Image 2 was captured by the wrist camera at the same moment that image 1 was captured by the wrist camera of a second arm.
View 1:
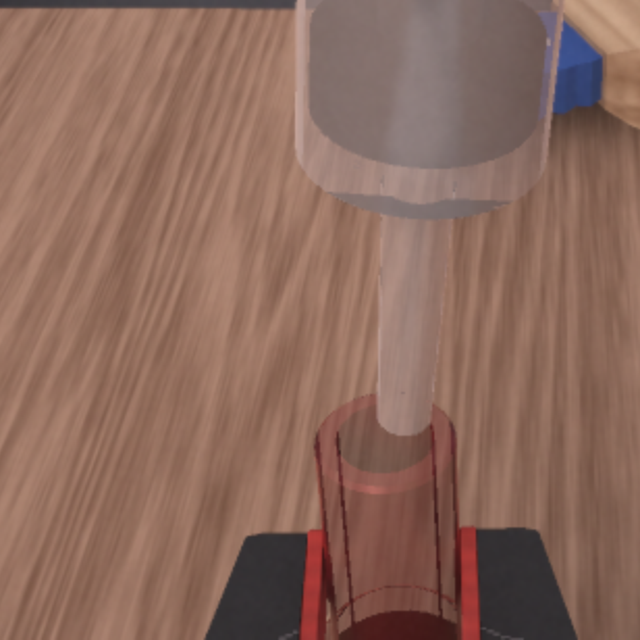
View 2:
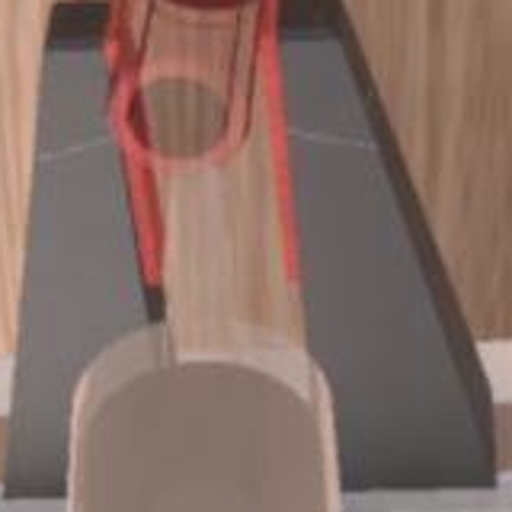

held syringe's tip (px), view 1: (403, 416)
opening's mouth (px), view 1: (385, 437)
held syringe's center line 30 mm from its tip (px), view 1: (425, 77)
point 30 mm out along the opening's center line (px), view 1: (364, 110)
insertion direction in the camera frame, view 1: [0.04, 0.90, 0.43]
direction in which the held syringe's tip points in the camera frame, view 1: [-0.06, 0.88, 0.46]
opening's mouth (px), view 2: (177, 118)
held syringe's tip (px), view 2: (198, 183)
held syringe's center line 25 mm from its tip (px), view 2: (202, 417)
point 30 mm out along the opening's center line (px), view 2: (134, 380)
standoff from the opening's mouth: 5 mm
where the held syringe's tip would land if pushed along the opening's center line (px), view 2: (203, 147)
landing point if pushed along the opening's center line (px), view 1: (406, 462)

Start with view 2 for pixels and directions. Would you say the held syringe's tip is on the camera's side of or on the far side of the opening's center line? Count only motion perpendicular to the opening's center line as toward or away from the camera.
far side

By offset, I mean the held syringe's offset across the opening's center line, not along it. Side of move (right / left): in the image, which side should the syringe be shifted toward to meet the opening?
Left

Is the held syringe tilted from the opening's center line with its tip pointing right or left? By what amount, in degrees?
left, 6°

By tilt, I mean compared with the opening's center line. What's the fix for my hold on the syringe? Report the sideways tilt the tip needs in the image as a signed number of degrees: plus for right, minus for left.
6°

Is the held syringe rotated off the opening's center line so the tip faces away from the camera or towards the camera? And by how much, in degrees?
towards, 1°
